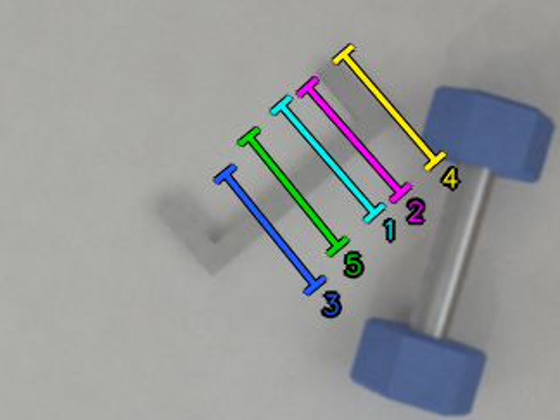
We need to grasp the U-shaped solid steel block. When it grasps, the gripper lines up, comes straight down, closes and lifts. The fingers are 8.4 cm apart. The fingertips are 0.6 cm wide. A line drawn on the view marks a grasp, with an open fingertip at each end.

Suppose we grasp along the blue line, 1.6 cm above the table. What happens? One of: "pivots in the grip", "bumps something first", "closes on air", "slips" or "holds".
closes on air
